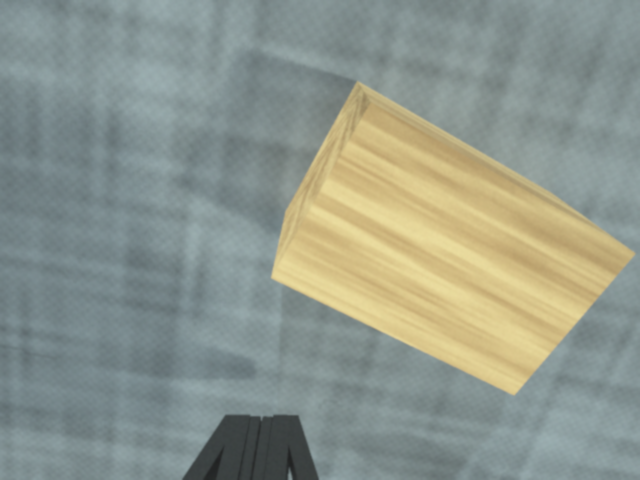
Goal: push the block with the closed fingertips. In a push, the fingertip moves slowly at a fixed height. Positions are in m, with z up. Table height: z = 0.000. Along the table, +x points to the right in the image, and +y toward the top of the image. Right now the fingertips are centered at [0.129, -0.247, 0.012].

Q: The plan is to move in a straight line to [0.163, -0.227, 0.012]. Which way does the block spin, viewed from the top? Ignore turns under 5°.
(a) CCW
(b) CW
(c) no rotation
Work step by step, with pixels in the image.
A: The push goes from [262, 424] to [489, 317].
In the image, it goes mostly right.
The center of mass is at [431, 229].
The push's line passes below the center of mass.
Pushing right, below the center of mass, turns it counterclockwise.
Answer: a
